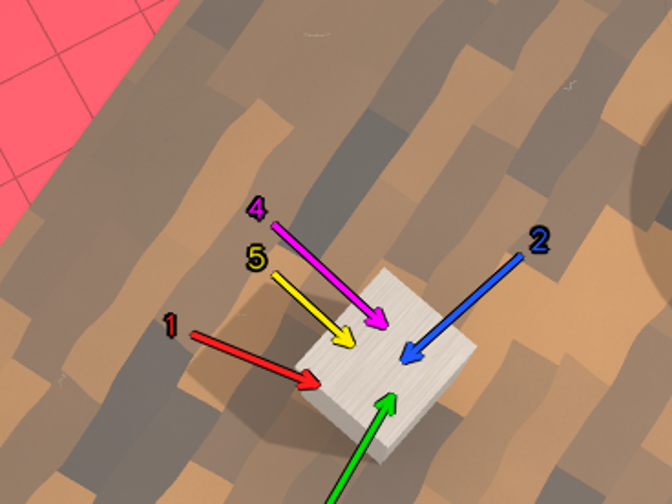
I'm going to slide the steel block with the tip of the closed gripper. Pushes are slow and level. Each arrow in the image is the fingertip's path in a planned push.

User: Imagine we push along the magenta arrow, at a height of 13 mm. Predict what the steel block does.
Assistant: It slides, and turns clockwise by about 30° (seen from above).
